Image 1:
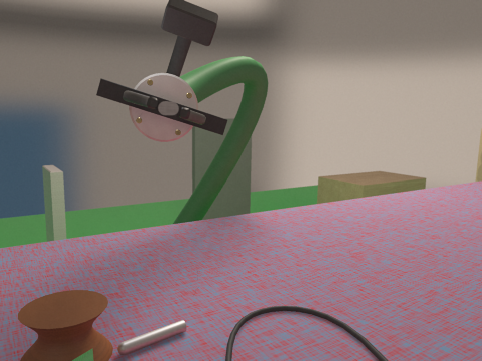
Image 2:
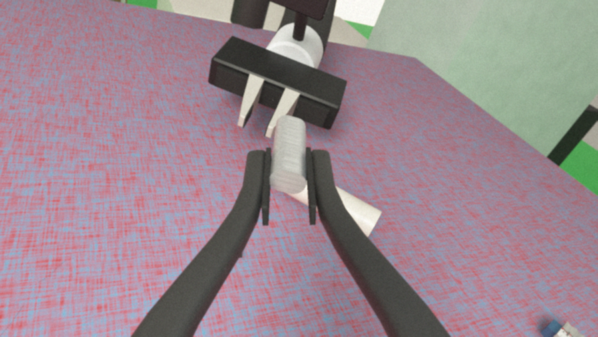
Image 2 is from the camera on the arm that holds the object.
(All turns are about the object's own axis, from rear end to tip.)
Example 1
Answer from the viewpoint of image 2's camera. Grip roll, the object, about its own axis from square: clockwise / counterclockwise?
Clockwise
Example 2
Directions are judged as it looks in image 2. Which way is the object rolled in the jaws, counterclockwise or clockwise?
Clockwise
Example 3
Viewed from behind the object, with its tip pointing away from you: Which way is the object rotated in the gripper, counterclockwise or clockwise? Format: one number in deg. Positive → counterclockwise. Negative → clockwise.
-17
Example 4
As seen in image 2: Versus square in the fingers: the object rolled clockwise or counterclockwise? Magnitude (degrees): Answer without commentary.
Clockwise, 17°
